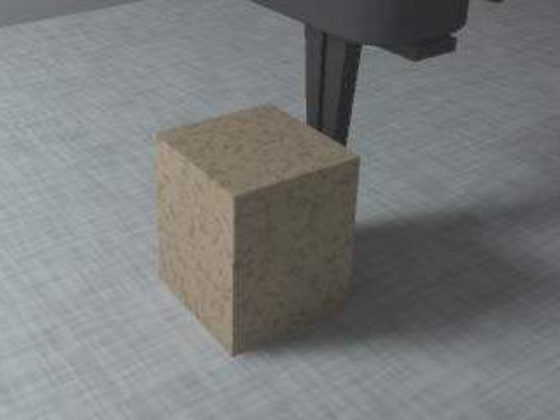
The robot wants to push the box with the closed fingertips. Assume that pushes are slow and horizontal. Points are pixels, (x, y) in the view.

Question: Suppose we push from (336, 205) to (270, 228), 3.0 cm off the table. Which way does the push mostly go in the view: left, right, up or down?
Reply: left

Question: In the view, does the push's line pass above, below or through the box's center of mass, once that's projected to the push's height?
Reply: Through it

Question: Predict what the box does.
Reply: It slides along with almost no turn.
